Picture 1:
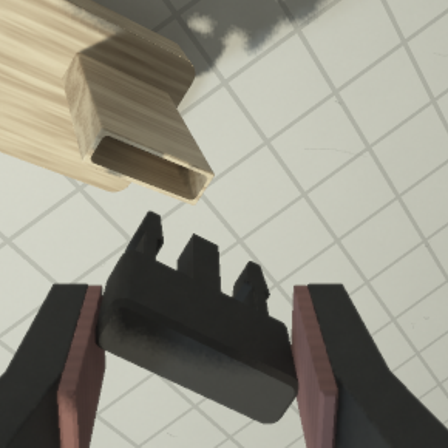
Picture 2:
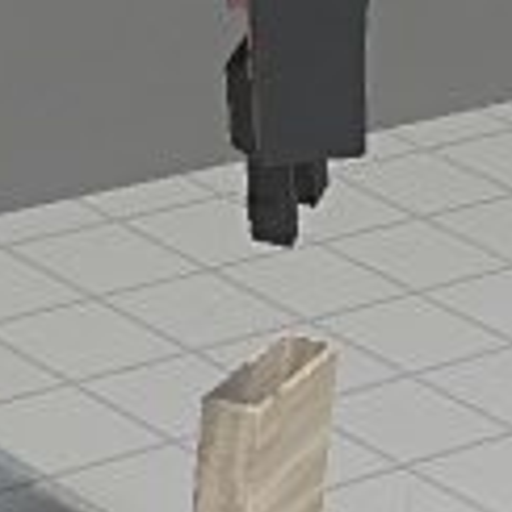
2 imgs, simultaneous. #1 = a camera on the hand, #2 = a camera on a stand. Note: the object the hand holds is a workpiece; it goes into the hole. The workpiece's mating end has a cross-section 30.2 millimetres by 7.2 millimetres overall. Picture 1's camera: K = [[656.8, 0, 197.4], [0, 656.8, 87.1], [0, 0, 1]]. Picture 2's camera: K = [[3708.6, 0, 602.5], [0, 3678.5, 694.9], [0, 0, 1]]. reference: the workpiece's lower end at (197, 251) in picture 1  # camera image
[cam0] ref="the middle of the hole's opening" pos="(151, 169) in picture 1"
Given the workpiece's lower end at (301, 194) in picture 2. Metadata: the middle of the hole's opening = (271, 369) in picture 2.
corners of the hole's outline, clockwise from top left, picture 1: (104, 134), (209, 176), (193, 201), (88, 161)
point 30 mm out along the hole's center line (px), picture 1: (182, 242)
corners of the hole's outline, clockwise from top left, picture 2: (210, 396), (287, 333), (330, 344), (256, 407)
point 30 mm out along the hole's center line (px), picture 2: (287, 202)
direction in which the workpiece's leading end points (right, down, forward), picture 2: [-0.02, 0.69, 0.72]
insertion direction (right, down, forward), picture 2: [-0.13, 0.87, 0.47]
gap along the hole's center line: 30.1 mm
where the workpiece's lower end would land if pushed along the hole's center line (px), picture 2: (286, 361)
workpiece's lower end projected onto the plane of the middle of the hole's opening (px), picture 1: (164, 177)
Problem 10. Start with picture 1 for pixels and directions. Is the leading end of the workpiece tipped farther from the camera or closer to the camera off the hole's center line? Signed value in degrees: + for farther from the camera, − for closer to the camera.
15
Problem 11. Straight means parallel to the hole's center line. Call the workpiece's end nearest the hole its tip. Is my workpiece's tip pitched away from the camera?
Yes.
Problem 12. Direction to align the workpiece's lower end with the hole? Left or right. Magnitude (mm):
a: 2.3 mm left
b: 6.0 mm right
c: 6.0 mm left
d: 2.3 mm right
a
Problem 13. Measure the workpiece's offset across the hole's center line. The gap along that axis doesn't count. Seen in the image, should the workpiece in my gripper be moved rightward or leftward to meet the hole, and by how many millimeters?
Leftward, 2.3 mm
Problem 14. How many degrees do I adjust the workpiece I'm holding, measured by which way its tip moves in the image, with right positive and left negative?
-12°
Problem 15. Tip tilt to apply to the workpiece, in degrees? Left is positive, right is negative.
+12°
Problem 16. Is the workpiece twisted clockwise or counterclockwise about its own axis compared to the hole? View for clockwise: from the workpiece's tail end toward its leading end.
counterclockwise
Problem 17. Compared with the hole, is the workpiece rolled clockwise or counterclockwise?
counterclockwise
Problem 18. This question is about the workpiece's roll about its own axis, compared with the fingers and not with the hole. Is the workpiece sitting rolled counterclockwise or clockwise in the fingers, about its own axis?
clockwise
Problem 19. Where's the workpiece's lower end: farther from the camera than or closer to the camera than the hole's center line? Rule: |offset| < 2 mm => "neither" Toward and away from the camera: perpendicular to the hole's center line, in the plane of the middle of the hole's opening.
farther
